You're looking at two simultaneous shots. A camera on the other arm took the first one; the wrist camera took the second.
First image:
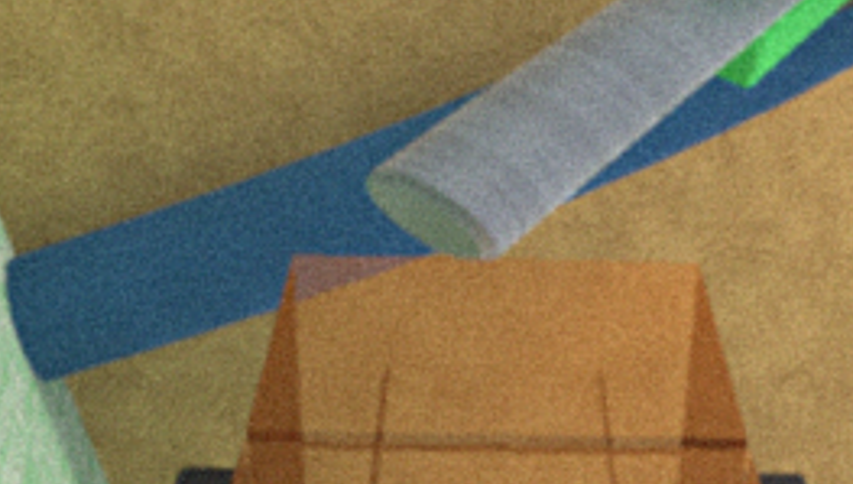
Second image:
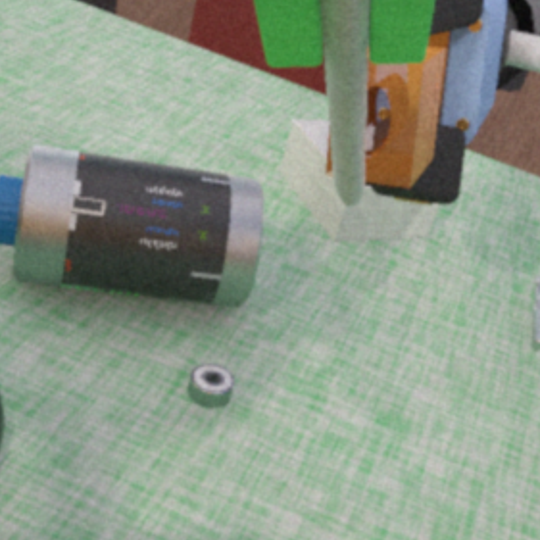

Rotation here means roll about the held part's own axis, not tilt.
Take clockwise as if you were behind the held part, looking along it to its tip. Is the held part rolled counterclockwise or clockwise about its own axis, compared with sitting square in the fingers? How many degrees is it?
counterclockwise, 4 degrees

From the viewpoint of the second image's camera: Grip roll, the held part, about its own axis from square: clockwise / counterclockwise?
counterclockwise

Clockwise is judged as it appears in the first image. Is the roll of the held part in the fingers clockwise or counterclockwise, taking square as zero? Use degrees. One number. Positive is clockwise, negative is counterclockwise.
4
